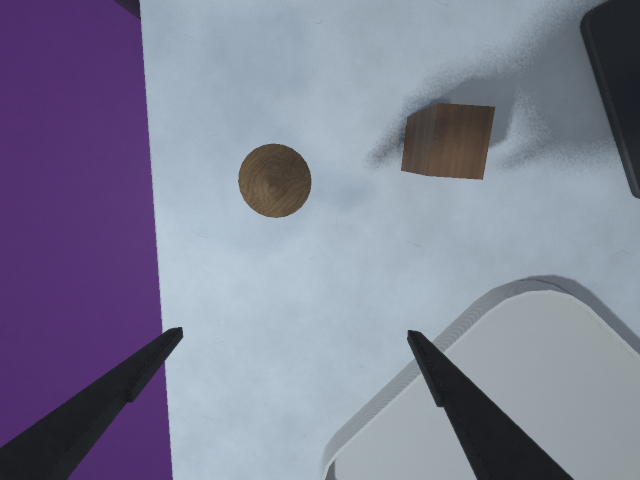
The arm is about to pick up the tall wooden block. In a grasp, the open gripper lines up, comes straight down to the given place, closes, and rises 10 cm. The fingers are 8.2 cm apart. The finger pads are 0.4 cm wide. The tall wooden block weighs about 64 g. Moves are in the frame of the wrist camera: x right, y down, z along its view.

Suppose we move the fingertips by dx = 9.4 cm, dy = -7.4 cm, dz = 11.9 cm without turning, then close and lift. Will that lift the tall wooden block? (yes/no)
no

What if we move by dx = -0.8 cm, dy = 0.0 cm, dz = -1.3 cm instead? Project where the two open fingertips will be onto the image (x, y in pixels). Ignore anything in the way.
(142, 342) and (391, 345)

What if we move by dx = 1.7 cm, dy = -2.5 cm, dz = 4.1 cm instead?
(250, 258) and (420, 260)
